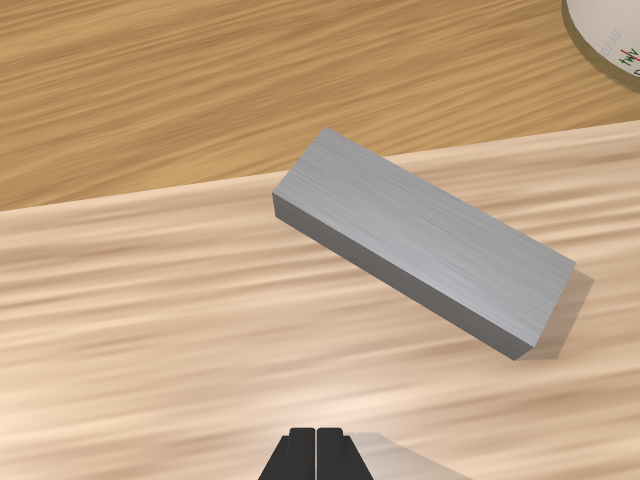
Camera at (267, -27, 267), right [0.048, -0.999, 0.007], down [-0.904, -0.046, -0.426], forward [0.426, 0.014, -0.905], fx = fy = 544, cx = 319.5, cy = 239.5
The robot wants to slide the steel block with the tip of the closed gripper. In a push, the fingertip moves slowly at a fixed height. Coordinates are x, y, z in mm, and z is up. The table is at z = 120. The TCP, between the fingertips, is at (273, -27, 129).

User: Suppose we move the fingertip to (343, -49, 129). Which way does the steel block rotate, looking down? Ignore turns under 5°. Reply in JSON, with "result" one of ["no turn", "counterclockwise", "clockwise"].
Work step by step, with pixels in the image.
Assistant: The push goes from (316, 464) to (406, 208).
In the image, it goes mostly up.
The center of mass is at (415, 238).
The push's line passes left of the center of mass.
Pushing up, left of the center of mass, turns it clockwise.
Answer: {"result": "clockwise"}

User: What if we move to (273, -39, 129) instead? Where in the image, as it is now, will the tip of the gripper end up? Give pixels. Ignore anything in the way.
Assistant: (370, 467)
